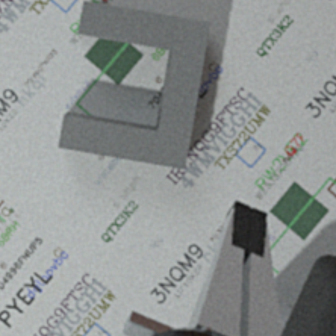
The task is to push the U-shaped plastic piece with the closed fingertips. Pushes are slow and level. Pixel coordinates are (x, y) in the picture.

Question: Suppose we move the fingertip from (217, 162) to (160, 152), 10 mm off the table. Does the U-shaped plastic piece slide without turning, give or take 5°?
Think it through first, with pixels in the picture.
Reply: In the picture, it goes mostly left.
The center of mass is at (145, 86).
The push's line passes below the center of mass.
Pushing left, below the center of mass, turns it clockwise.
Answer: No.
